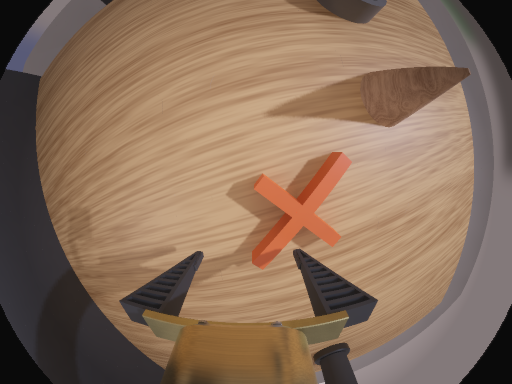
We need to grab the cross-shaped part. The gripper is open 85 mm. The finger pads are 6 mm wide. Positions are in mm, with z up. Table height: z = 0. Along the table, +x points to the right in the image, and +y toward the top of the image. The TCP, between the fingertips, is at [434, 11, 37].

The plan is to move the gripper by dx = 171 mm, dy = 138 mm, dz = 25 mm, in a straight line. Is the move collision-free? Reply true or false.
true

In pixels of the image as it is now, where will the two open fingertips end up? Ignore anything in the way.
[397, 109] and [441, 125]

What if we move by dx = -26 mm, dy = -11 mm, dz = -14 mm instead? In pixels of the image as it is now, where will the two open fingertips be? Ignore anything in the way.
[186, 254] and [264, 255]

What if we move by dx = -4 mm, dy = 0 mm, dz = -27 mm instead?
[206, 241] and [284, 239]

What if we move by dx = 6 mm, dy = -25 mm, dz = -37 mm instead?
[218, 255] and [289, 253]

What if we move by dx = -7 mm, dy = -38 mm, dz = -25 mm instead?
[207, 269] and [280, 268]
